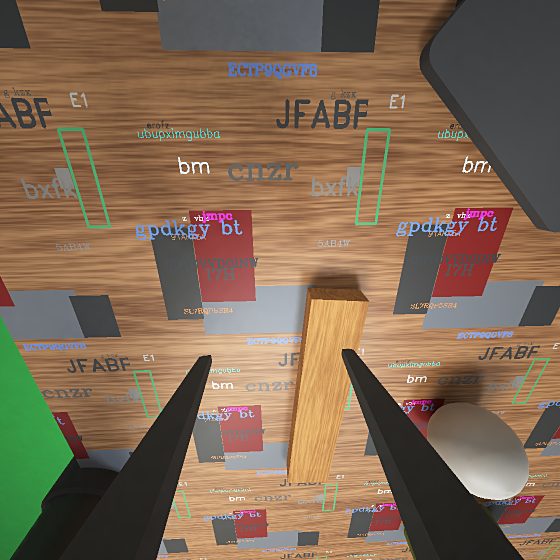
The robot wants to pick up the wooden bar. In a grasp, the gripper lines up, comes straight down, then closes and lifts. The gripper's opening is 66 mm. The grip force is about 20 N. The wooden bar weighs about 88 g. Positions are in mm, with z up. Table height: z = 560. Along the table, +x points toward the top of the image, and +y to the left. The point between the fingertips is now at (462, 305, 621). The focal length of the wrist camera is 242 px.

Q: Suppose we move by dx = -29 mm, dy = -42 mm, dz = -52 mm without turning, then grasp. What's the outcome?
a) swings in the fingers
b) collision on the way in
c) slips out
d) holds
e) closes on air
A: d

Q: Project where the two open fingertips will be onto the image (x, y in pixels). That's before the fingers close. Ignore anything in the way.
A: (286, 339) and (373, 335)

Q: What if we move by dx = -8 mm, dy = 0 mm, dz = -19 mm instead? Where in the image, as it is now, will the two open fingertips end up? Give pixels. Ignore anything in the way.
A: (220, 347) and (331, 342)

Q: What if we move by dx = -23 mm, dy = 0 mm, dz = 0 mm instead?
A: (216, 391) and (337, 385)

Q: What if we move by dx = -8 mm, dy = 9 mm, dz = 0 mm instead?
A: (194, 370) and (322, 364)

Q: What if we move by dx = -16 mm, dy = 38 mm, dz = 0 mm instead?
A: (141, 383) and (267, 377)

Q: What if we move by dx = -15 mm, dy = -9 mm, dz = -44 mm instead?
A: (240, 331) and (334, 327)

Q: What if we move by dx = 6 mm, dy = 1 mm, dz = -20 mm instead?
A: (215, 325) and (330, 320)

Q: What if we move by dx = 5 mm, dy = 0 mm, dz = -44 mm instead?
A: (225, 306) and (324, 301)
